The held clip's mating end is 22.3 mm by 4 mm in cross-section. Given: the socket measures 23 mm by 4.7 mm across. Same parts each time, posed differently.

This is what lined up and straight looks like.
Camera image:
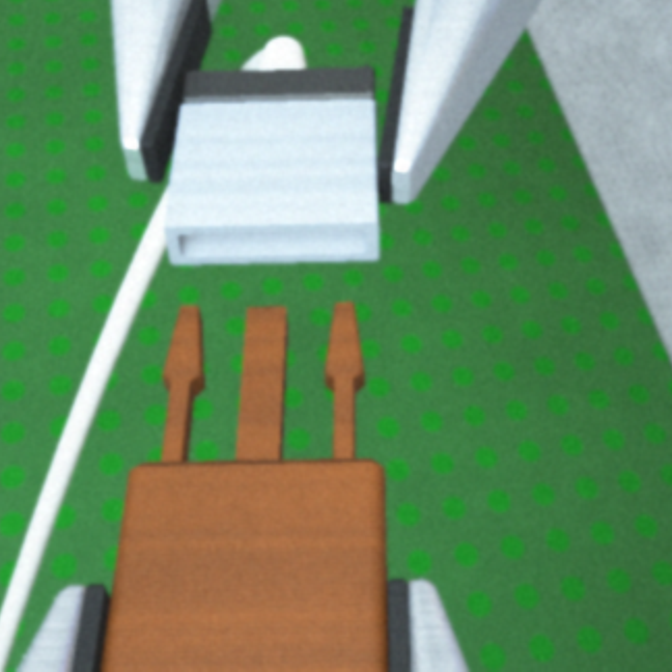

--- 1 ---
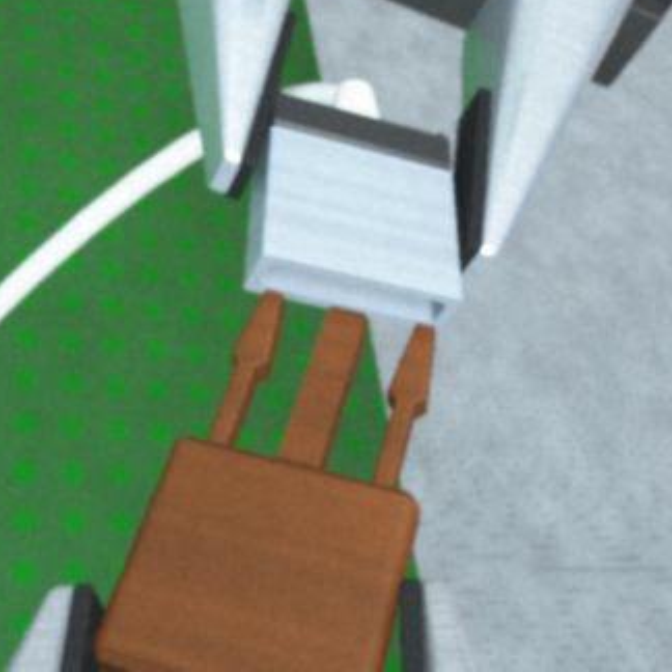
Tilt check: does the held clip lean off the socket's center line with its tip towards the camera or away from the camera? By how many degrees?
2 deg towards
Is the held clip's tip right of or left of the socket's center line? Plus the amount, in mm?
1 mm left
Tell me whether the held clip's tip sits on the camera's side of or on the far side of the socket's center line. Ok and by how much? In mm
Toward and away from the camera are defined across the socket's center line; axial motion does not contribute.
5 mm to the camera's side
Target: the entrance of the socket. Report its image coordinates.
[353, 294]
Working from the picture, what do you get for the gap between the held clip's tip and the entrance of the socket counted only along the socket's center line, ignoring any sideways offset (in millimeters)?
6

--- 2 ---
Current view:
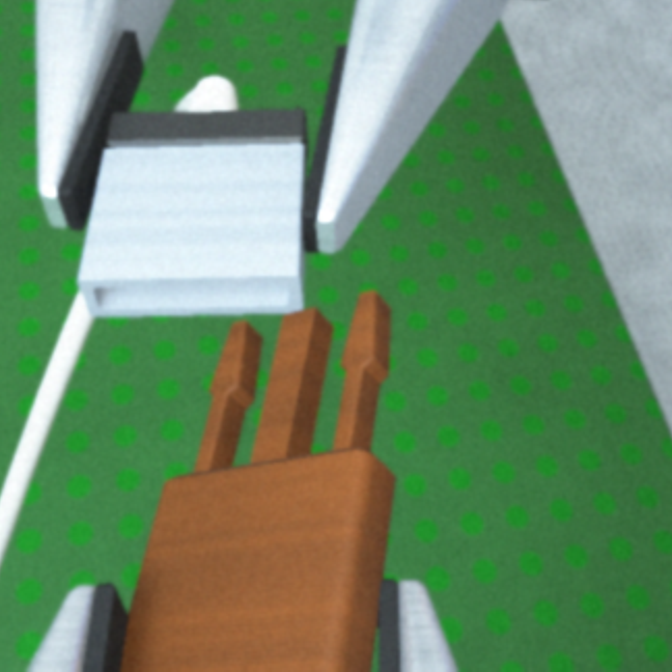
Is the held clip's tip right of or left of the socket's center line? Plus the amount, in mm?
14 mm right
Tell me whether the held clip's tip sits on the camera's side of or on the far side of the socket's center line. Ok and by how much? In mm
2 mm to the camera's side
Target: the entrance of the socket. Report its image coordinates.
[192, 296]
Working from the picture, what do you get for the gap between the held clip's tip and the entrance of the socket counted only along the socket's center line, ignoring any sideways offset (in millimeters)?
3

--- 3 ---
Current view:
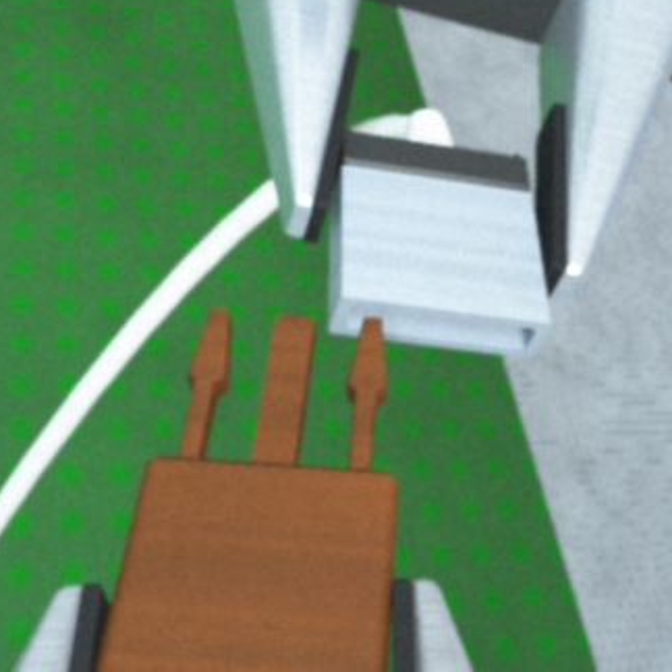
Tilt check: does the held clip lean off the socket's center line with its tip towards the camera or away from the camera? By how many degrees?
2 deg away
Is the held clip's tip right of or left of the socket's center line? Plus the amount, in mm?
17 mm left
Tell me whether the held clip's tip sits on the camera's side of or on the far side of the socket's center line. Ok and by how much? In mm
4 mm to the camera's side
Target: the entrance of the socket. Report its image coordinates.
[439, 328]
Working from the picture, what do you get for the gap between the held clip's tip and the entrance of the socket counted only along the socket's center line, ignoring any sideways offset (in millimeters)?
1

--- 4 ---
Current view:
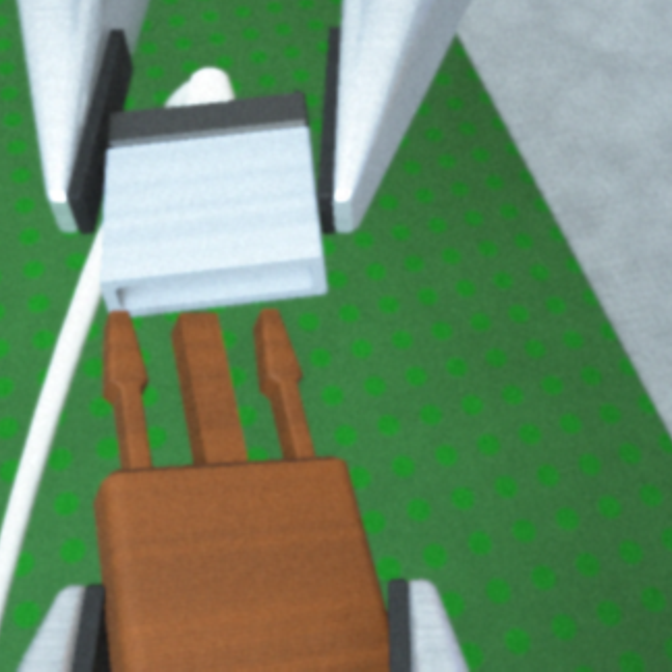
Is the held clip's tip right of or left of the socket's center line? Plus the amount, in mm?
3 mm left
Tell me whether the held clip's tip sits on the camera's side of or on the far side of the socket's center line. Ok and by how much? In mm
0 mm
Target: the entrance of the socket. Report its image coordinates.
[215, 287]
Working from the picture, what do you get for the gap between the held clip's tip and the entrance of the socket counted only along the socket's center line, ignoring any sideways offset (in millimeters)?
4

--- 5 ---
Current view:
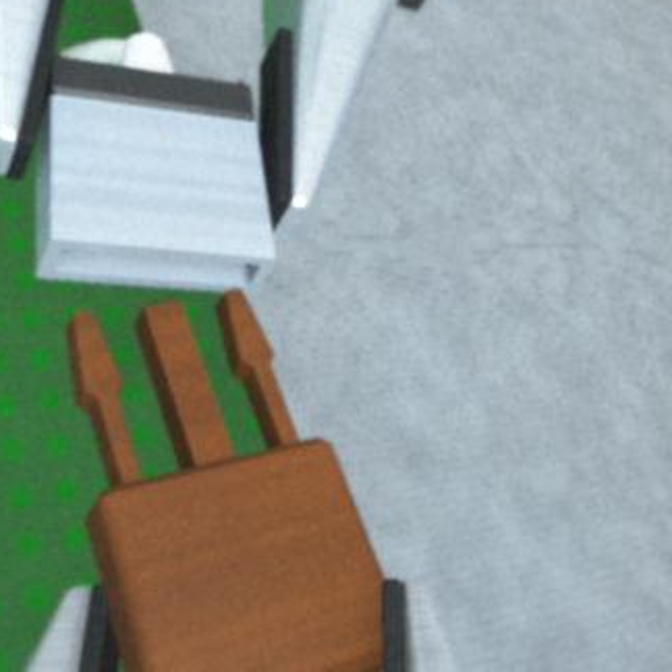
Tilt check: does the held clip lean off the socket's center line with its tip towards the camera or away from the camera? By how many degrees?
4 deg towards
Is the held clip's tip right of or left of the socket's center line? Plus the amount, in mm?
1 mm left
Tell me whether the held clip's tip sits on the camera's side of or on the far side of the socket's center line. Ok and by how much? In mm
2 mm to the far side
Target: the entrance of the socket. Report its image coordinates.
[158, 268]
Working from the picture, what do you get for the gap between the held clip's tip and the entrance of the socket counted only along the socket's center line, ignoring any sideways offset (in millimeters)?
4

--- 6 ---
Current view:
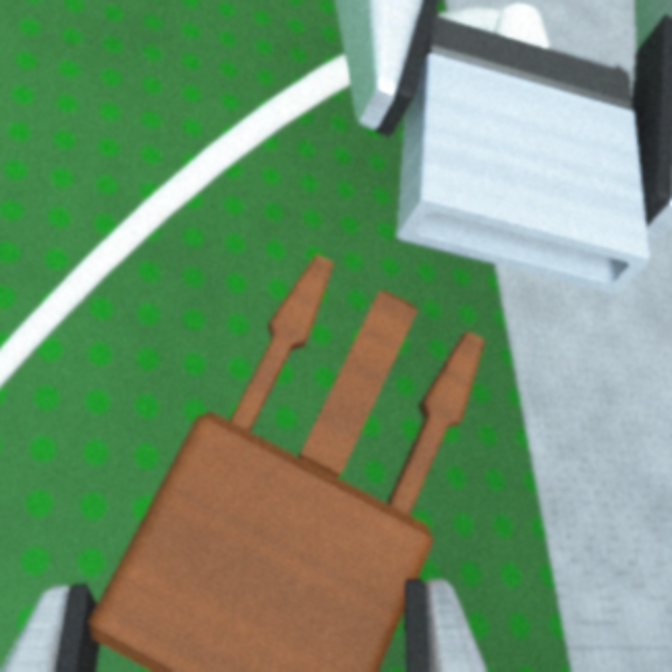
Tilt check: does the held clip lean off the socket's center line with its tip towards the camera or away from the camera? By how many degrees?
14 deg towards
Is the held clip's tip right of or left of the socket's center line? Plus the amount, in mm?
13 mm left
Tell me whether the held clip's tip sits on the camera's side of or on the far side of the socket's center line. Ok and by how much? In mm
5 mm to the far side
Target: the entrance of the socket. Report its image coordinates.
[523, 248]
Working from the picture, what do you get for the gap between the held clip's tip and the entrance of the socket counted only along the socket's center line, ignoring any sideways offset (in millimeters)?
4

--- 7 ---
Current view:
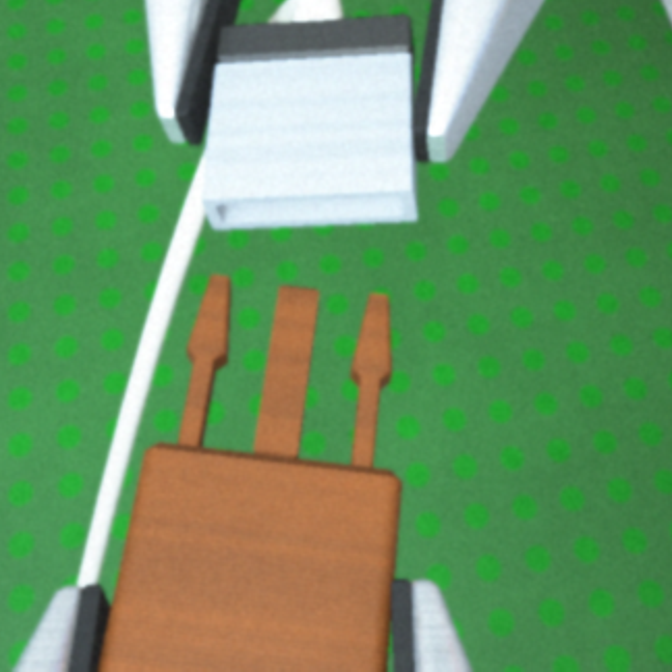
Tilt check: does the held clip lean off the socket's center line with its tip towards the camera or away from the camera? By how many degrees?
0 deg
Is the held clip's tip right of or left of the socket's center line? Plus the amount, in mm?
1 mm left
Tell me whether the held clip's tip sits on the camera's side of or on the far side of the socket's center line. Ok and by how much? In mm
5 mm to the camera's side
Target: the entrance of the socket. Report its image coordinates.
[309, 210]
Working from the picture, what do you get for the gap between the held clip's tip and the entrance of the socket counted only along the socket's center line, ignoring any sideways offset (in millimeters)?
13
